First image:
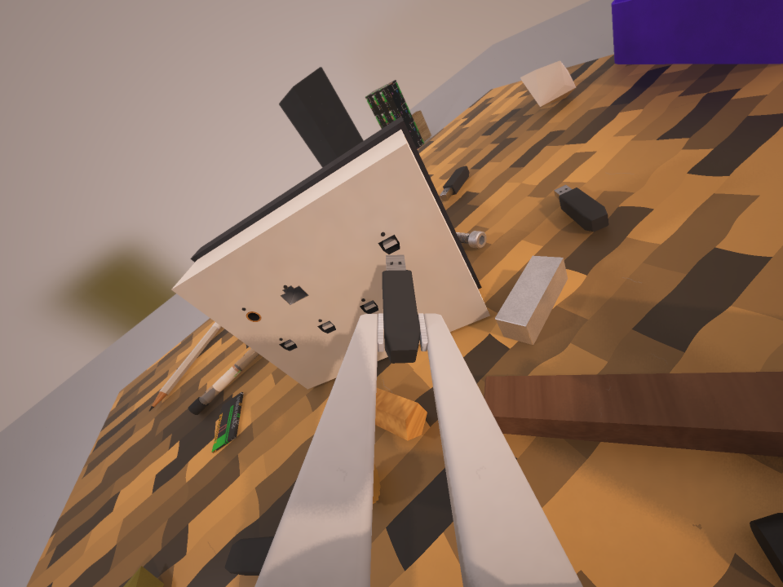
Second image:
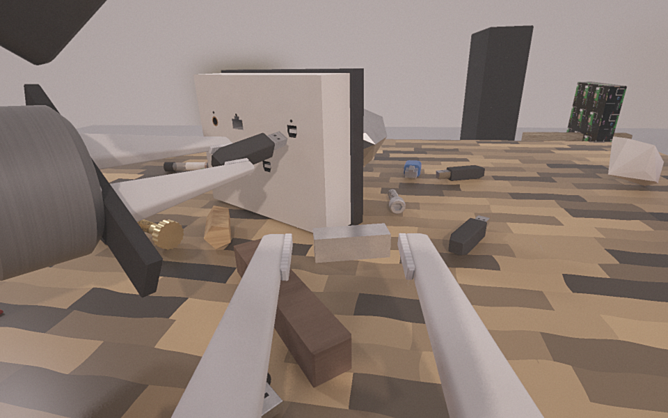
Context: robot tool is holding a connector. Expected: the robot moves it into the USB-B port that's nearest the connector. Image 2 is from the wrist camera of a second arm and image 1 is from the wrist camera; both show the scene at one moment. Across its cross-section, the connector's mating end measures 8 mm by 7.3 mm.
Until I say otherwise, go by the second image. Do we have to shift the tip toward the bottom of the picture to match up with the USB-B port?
no
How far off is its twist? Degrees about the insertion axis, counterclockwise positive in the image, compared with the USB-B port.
-30
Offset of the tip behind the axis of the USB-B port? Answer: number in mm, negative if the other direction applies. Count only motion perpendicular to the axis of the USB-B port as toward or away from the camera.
1.0
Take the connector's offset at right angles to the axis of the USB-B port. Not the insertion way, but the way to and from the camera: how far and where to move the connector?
1.0 mm closer to the camera
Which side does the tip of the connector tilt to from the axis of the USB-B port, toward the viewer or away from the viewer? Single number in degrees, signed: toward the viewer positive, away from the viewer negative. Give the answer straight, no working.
6
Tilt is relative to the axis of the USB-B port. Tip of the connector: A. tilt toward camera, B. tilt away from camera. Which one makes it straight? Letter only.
B
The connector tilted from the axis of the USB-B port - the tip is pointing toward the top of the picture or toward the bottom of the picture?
up
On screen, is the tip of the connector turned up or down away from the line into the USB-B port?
up
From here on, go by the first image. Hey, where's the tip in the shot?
[394, 261]
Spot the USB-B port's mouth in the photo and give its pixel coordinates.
[390, 245]
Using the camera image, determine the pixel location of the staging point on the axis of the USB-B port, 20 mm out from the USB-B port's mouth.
[392, 269]
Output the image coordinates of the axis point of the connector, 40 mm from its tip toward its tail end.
[401, 335]
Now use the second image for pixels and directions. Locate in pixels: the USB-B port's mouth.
[292, 131]
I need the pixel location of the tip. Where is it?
[282, 139]
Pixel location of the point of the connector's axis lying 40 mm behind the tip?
[229, 159]
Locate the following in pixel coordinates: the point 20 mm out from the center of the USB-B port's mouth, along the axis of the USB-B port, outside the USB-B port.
[268, 136]
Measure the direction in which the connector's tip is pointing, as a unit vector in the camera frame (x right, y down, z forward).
[0.67, -0.41, 0.62]
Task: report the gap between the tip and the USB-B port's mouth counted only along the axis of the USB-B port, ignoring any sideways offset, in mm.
8.5 mm
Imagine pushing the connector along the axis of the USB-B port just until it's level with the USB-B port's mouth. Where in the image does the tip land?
[292, 136]
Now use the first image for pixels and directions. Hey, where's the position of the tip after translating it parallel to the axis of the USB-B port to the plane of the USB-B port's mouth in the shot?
[393, 251]
